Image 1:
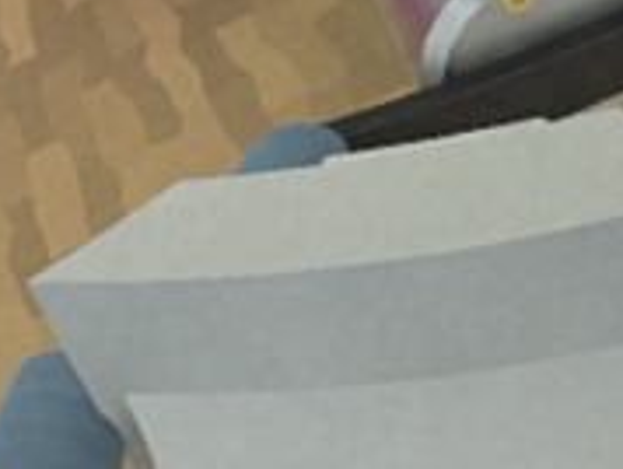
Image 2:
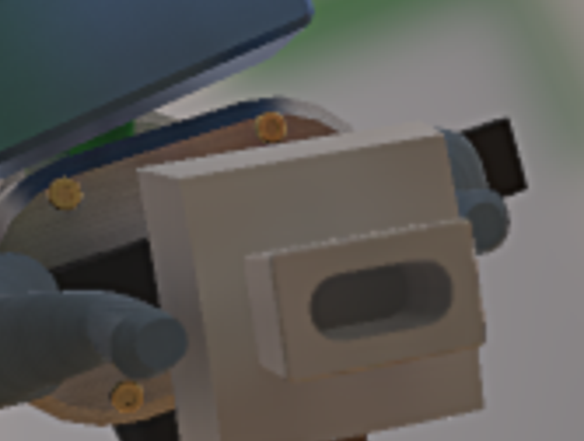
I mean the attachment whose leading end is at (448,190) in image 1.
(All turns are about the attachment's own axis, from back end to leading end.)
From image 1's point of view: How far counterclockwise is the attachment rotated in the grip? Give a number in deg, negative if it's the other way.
9
